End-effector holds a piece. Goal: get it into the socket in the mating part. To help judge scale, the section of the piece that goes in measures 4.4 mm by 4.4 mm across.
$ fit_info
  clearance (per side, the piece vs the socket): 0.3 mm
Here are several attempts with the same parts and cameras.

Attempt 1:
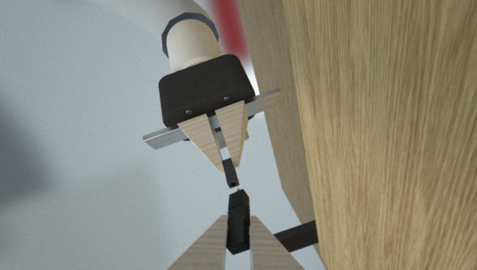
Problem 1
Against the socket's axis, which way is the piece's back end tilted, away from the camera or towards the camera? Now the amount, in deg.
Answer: towards, 16.4°

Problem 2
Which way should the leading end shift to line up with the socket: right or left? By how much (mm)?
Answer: left, 2.9 mm

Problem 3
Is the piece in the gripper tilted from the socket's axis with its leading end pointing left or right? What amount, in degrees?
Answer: right, 11.8°

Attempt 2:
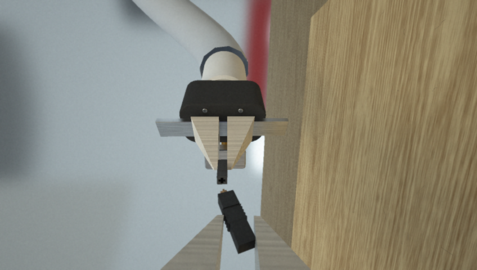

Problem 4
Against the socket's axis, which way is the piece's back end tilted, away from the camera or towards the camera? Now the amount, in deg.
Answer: away, 0.5°

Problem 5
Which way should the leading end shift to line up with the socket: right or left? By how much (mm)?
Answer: left, 1.2 mm

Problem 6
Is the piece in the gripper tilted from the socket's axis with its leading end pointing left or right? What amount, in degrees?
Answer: left, 18.5°

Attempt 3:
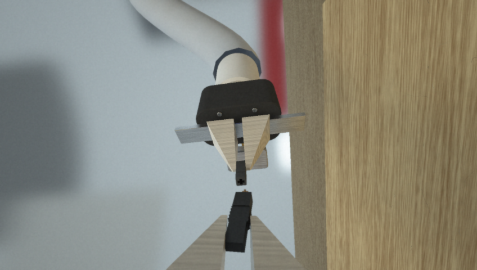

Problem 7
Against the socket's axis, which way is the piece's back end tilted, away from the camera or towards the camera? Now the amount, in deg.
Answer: towards, 1.4°

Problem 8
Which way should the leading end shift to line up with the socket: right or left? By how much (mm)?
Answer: left, 3.1 mm

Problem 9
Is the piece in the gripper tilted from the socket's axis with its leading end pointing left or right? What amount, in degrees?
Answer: right, 8.5°

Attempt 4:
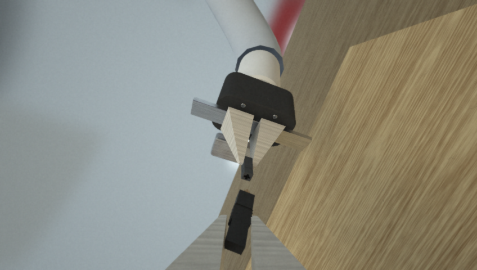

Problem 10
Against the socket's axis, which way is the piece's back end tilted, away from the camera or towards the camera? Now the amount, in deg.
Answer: towards, 3.8°

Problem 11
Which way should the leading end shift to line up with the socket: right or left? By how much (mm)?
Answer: right, 0.5 mm

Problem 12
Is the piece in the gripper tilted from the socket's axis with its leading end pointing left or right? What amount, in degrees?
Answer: right, 9.1°

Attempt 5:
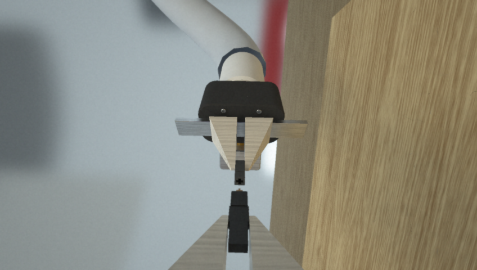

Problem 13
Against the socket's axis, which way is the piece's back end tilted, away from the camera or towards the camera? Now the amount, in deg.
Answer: 0.0°

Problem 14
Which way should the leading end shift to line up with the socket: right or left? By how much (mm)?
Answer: 0.0 mm

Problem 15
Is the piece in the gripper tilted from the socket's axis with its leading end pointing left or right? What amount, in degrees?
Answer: 0.0°

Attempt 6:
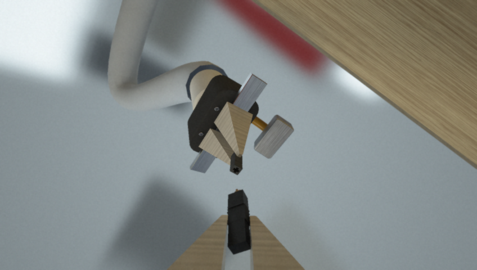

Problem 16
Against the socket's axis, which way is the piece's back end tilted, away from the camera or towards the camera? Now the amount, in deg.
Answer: towards, 0.8°

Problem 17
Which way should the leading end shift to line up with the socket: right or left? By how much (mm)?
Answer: left, 1.6 mm

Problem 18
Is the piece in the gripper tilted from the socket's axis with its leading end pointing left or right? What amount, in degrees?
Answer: left, 1.7°

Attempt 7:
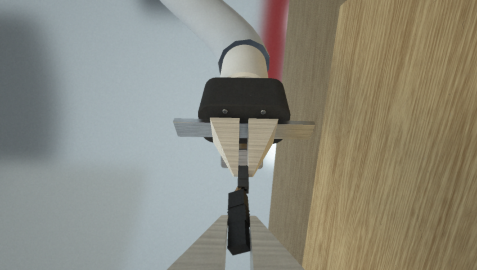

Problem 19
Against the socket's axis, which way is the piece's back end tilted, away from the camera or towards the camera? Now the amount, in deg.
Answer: away, 0.1°

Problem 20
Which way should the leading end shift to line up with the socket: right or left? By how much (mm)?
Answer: right, 3.4 mm

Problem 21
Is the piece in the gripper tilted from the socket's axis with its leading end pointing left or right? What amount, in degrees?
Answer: left, 1.9°

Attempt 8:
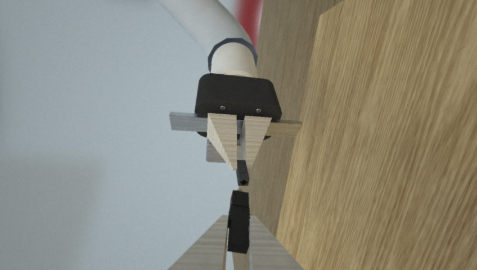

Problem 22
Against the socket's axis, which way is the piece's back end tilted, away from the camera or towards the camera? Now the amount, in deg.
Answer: towards, 5.7°

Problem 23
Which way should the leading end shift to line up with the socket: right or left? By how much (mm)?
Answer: right, 4.0 mm

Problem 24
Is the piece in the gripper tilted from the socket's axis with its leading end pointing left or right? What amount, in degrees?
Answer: right, 6.5°
